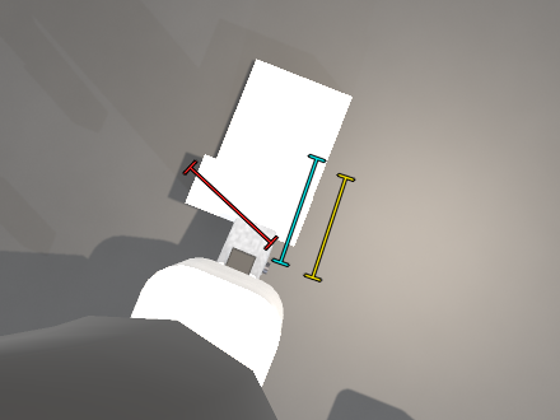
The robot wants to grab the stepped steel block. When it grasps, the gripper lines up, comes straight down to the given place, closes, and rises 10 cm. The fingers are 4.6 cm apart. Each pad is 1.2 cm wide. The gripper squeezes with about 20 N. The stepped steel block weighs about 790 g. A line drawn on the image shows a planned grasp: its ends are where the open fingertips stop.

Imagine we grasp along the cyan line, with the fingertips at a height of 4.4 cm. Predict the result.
It's held firmly, and lifts cleanly.
